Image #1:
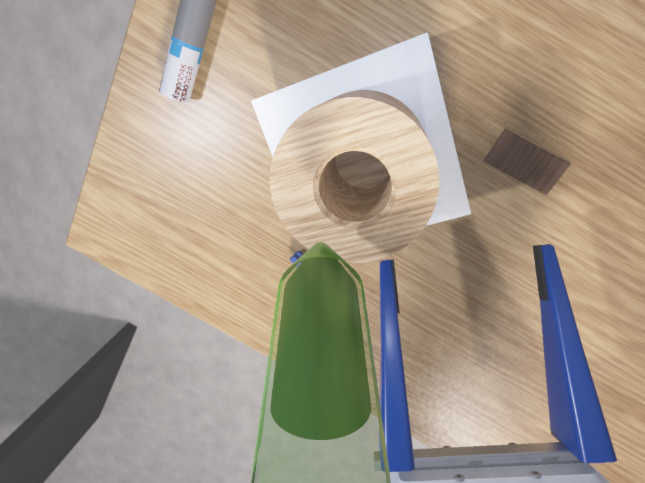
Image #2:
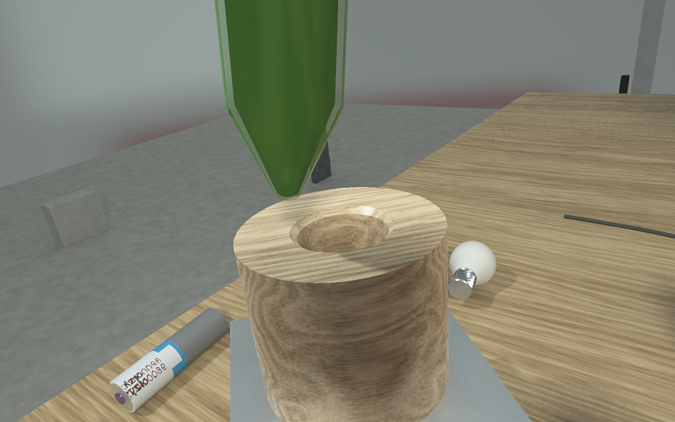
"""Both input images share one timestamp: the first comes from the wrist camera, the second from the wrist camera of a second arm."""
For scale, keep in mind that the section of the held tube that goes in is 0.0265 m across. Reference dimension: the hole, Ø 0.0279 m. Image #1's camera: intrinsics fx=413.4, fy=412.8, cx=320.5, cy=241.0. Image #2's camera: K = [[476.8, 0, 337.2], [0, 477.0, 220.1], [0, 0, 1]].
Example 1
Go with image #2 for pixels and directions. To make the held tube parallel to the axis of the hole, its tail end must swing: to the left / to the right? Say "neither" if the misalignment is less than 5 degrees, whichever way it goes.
Left

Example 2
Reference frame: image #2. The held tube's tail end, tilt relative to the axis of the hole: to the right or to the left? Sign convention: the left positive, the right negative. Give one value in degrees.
-7

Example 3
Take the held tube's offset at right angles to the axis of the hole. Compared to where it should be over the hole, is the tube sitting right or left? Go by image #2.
left

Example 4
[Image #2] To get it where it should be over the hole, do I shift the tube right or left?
right

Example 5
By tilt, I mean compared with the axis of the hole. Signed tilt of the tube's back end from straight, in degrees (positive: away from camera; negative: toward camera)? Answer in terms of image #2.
-11°

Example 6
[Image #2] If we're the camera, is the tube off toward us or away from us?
toward us

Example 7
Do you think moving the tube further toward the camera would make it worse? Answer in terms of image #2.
Yes

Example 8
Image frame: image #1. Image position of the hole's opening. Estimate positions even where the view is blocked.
(354, 188)

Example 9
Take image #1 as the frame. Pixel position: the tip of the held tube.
(320, 249)

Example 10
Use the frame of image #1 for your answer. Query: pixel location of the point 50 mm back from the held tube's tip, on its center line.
(320, 357)

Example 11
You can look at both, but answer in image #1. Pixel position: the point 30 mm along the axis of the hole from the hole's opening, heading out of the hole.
(345, 214)

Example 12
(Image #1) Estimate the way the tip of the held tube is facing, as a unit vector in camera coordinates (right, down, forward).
[0.00, -0.53, 0.85]

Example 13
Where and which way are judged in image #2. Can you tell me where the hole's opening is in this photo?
(341, 226)

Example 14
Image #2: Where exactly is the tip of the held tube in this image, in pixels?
(287, 193)

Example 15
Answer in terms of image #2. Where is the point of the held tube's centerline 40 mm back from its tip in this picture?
(282, 29)

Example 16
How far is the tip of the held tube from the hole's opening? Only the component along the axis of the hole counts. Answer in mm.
18.6 mm

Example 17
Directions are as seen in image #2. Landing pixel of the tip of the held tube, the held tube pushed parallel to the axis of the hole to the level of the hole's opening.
(298, 257)

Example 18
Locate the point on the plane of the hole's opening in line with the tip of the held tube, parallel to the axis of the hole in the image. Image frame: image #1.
(328, 231)

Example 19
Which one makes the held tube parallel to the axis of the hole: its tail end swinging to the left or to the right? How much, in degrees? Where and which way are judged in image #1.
Left, 12 degrees

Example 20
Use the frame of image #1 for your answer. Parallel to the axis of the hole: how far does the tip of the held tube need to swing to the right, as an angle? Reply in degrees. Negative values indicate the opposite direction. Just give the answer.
12
